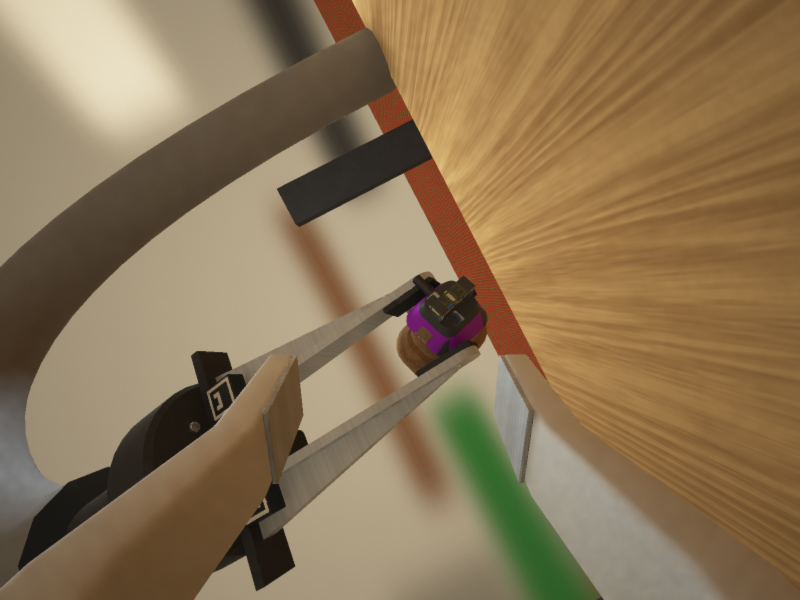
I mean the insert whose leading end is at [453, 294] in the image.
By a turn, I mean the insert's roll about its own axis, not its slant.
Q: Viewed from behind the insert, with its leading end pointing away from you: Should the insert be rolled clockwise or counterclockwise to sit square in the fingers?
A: Counterclockwise
